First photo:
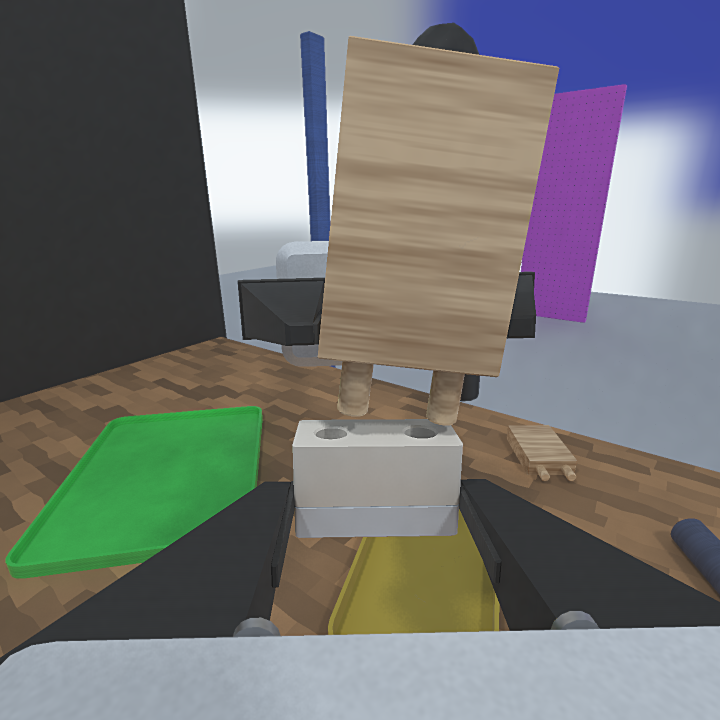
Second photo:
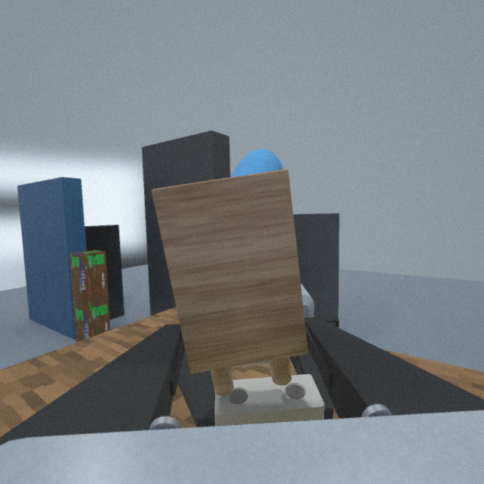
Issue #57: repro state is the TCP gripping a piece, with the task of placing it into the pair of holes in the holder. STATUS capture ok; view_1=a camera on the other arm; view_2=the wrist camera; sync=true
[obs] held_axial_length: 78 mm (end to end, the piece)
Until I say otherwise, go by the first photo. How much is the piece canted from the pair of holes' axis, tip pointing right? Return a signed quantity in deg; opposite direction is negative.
-6
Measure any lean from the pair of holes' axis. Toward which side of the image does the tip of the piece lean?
Left
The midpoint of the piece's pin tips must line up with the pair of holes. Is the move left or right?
Left
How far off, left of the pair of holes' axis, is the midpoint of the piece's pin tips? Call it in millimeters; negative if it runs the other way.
-5.1
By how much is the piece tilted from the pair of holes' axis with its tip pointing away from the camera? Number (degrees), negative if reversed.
0
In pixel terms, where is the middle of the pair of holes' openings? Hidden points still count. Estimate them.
(375, 431)
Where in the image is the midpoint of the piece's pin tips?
(396, 416)
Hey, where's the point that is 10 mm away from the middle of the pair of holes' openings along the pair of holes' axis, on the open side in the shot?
(376, 393)
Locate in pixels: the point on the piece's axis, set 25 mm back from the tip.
(410, 317)
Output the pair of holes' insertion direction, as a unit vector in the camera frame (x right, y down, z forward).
[0.00, 0.98, 0.22]
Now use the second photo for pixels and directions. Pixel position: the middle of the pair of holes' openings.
(266, 392)
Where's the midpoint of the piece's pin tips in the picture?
(253, 384)
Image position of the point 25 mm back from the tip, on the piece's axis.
(243, 326)
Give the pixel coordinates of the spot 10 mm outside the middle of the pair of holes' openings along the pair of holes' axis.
(266, 370)
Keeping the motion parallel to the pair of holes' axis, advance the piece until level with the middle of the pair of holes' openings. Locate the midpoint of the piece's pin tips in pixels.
(253, 394)
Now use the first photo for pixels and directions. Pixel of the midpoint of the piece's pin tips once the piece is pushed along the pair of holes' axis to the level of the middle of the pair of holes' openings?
(396, 431)
